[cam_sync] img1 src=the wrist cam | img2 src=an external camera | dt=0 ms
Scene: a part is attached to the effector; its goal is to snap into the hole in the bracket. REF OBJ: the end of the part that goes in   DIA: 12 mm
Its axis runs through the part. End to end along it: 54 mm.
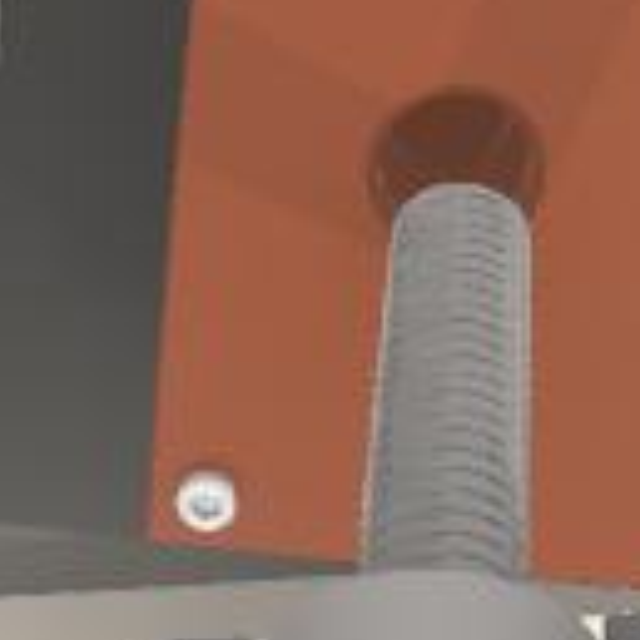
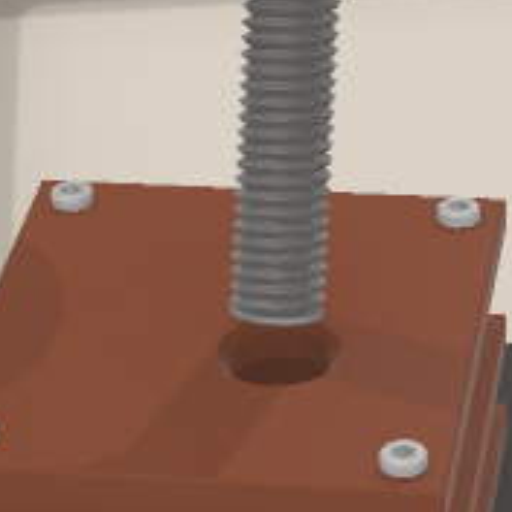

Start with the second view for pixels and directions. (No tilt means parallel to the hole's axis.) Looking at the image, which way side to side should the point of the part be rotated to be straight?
Right
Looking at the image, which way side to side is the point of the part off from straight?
Left
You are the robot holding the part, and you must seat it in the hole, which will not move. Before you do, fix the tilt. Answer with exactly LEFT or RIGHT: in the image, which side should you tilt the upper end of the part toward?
LEFT
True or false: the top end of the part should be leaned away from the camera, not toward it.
False
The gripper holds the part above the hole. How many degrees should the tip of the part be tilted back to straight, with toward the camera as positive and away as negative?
-18°
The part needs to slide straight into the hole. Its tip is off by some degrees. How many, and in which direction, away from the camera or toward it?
18 degrees, toward the camera.
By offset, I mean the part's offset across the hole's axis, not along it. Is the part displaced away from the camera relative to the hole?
Yes
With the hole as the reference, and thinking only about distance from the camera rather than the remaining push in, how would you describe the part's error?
Further from the camera than the target
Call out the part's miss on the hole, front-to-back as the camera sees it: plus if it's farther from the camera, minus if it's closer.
+5.0 mm
